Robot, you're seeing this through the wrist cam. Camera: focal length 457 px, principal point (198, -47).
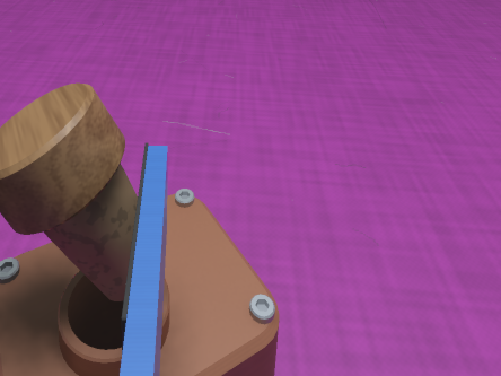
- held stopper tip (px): (132, 266)
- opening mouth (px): (114, 300)
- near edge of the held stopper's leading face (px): (132, 296)
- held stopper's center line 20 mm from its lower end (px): (86, 200)
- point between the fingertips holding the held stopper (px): (69, 183)
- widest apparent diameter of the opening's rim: 98 px
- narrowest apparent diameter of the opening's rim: 84 px
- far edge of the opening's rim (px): (114, 260)
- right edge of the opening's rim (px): (160, 293)
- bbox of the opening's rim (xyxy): [67, 259, 160, 349]
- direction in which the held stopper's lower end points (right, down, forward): [0.46, 0.86, 0.23]
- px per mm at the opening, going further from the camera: 4.4
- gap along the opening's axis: 5.1 mm
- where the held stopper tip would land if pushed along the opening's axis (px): (133, 284)
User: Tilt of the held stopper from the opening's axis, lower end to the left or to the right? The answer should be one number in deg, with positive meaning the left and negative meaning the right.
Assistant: -28
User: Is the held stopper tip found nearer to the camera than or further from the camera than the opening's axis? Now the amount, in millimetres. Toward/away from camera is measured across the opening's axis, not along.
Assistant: further, 3.1 mm
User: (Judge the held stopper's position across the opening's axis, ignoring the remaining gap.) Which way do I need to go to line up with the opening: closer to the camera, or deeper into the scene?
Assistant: Closer to the camera.
